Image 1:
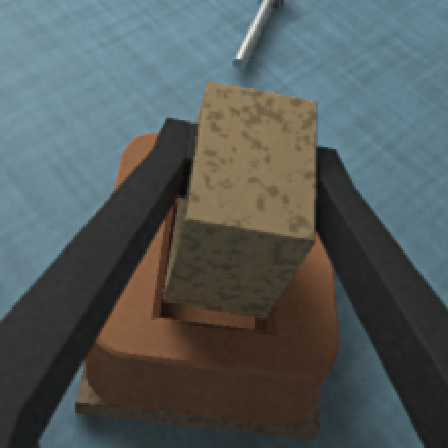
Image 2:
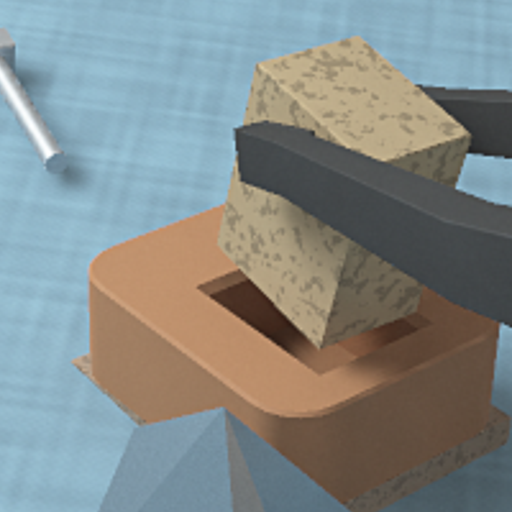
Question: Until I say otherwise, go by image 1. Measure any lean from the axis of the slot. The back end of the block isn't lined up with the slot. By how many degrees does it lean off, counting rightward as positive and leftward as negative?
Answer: +4°

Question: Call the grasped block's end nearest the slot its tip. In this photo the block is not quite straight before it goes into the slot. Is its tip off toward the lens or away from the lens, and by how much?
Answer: Away from the lens, 11°
